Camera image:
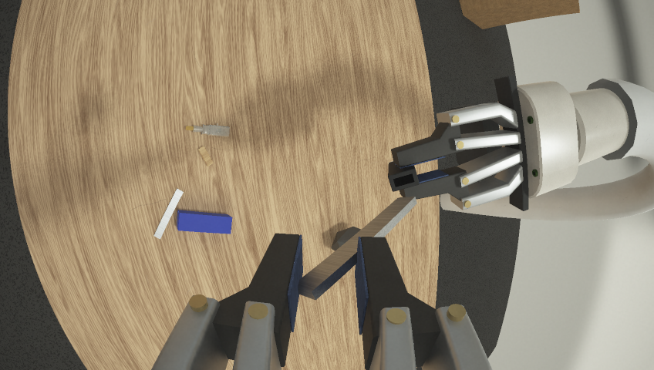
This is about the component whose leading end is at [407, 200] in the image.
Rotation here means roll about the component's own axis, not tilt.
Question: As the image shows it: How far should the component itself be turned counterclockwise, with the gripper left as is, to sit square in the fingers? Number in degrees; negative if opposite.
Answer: -27

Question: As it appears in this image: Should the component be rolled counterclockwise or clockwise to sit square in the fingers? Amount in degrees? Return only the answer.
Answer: Clockwise, 27°
